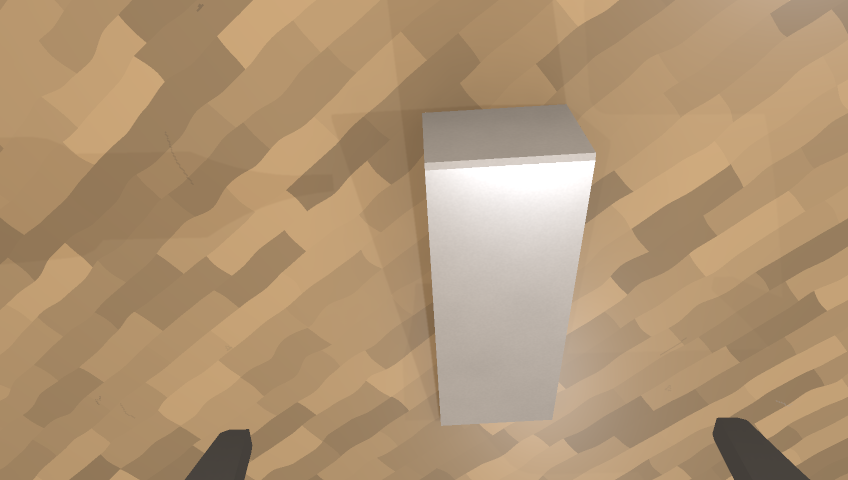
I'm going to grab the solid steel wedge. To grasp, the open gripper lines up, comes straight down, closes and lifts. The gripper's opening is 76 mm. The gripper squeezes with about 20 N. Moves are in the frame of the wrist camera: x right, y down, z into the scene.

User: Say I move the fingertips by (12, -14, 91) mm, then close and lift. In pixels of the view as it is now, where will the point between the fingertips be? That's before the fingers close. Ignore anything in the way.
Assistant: (496, 297)

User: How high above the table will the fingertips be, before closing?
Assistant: 19 mm

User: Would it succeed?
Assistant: Yes
